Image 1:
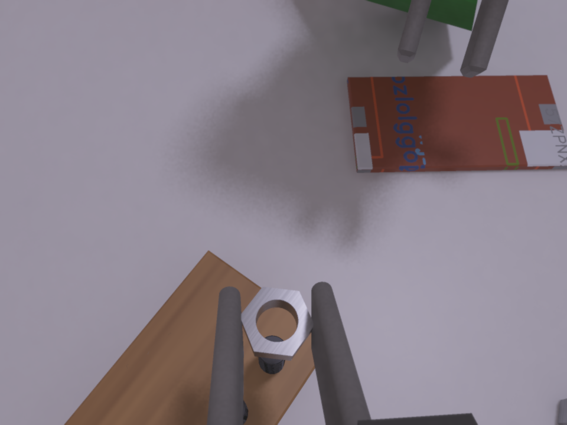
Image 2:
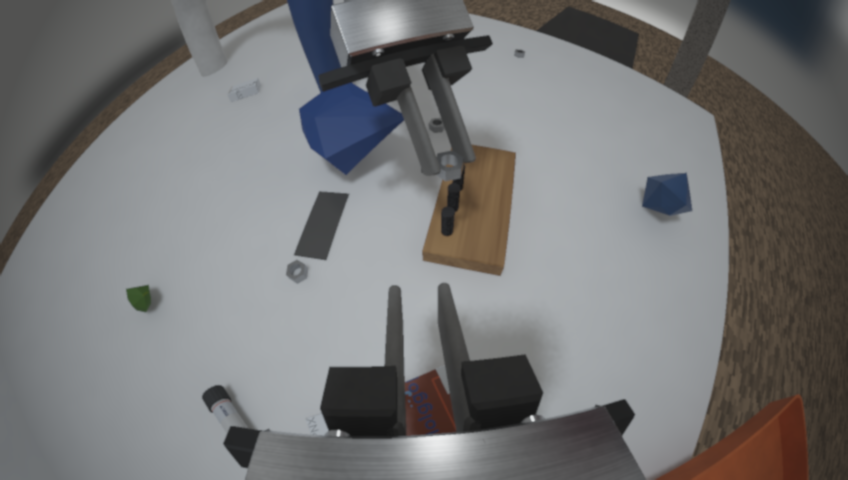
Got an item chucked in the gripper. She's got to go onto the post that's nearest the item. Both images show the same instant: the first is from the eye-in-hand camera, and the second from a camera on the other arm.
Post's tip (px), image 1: (272, 349)
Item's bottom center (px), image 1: (276, 327)
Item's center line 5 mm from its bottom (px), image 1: (276, 322)
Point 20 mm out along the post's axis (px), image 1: (273, 336)
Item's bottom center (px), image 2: (448, 170)
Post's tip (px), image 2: (448, 211)
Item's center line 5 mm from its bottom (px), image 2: (449, 163)
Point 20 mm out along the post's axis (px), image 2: (449, 188)
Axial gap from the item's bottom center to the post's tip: 32.8 mm
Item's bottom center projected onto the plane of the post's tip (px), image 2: (447, 210)
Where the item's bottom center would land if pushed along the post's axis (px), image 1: (273, 352)
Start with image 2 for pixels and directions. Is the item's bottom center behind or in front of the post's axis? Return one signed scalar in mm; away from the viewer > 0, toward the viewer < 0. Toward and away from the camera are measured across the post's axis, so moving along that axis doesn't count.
0.4
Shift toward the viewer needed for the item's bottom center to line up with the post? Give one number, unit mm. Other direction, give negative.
0.4
